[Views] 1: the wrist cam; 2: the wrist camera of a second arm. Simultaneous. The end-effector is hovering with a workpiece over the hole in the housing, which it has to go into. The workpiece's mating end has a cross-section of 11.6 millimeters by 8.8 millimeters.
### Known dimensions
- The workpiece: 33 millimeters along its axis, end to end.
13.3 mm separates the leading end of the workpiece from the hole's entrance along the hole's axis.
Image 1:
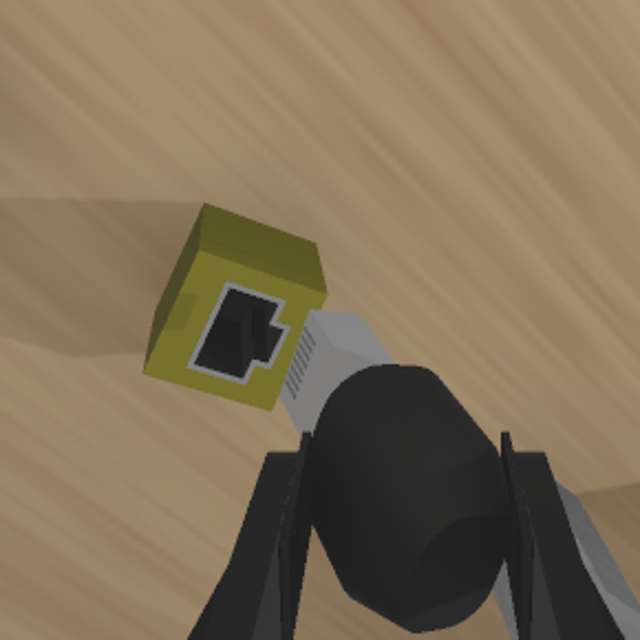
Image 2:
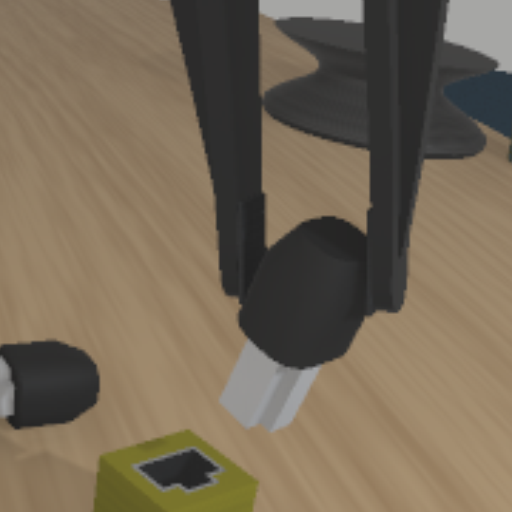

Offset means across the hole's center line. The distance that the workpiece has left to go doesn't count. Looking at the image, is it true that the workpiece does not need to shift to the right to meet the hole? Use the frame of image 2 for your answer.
Yes

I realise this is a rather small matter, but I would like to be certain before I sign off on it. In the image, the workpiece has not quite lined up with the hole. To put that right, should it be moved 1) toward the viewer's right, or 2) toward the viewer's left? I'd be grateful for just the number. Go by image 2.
2

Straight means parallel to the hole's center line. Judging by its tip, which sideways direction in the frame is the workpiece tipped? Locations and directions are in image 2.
Left

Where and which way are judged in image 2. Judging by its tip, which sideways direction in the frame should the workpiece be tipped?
Right

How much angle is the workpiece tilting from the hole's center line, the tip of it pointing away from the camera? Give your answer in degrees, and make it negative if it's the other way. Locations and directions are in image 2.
10

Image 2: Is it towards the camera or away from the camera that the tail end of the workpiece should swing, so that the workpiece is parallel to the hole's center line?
Away

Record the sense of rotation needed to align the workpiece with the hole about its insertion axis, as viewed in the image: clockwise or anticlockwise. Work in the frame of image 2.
clockwise

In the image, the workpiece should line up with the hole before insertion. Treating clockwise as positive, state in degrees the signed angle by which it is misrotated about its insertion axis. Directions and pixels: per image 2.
-6°
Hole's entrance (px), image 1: [236, 333]
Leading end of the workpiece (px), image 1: [318, 352]
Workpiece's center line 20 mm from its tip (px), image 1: [391, 468]
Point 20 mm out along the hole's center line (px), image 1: [236, 427]
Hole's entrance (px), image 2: [178, 468]
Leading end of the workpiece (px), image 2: [256, 406]
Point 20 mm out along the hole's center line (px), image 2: [195, 359]
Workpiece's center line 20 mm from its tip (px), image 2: [304, 308]
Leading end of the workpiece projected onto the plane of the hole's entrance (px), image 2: [242, 477]
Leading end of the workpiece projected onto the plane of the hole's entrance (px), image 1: [308, 299]
